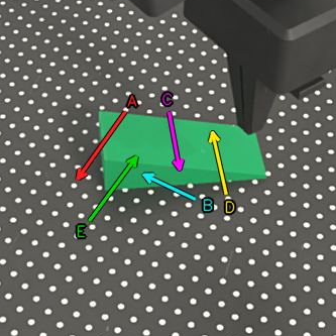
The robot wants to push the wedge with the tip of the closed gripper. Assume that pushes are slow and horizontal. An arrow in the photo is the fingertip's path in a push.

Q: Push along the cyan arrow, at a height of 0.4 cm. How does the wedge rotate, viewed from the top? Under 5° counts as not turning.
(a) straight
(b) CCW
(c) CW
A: c
